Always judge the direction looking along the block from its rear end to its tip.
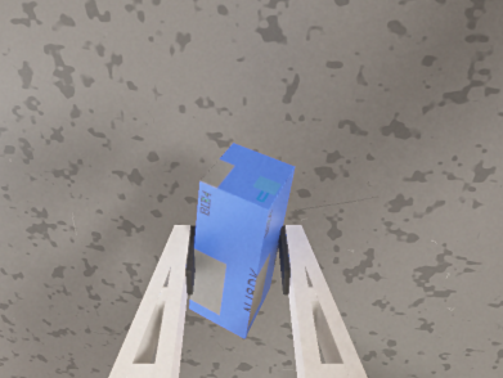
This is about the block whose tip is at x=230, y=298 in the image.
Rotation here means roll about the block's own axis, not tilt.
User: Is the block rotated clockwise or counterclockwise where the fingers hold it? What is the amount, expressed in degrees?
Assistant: clockwise, 26.1 deg
